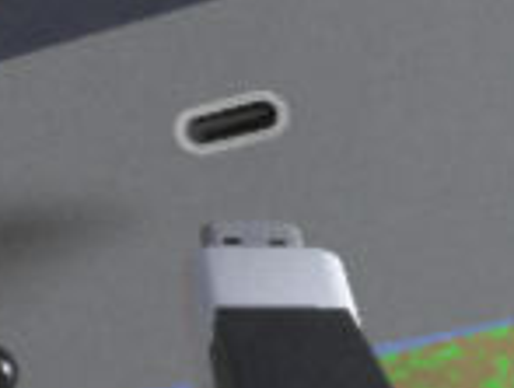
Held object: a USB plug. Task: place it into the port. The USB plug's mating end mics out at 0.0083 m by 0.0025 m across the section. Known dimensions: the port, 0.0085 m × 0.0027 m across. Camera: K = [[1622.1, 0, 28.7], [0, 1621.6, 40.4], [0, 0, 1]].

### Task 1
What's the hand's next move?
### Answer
Tilt the USB plug's back end 17° left, pivoting on its tip. Roll it 24° counterclockwise, as seen from its back end. Move the USB plug 5 mm left and 5 mm closer to the camera. Then slide it straight in.

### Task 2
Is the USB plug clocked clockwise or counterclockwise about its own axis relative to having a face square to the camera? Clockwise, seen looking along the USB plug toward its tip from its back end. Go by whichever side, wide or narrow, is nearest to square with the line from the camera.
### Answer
Clockwise

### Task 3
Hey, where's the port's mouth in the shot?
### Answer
(230, 122)

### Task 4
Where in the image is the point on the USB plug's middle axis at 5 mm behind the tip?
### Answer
(256, 266)

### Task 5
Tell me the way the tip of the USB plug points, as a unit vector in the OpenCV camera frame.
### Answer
[0.00, -0.43, 0.90]

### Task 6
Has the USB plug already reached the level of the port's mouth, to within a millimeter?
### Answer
No

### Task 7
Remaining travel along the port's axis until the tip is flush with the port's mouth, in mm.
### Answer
9 mm

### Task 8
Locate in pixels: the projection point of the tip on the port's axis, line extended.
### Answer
(213, 162)

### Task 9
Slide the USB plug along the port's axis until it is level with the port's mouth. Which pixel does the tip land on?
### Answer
(264, 190)

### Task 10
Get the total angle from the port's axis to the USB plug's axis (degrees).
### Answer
17°
